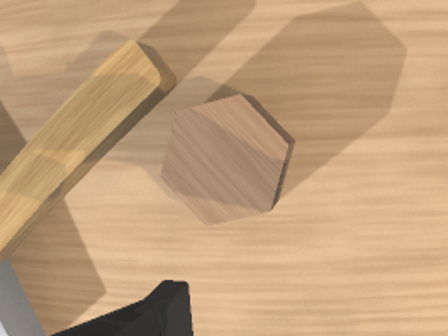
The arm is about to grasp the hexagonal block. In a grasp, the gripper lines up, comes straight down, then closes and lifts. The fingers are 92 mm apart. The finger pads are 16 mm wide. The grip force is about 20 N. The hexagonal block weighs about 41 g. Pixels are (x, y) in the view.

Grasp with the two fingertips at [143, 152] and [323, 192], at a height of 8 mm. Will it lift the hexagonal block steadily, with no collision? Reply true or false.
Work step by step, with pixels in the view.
Way in: clear.
The fingers overlap it by 21 mm from their tips.
Width at the pads: 53 mm
Once gripped, the pads press on it head-on.
Weight: about 41 g
Center of mass: [229, 158], 8 mm horizontally from the middle of where it's gripped
The pads can hold that.
Answer: true
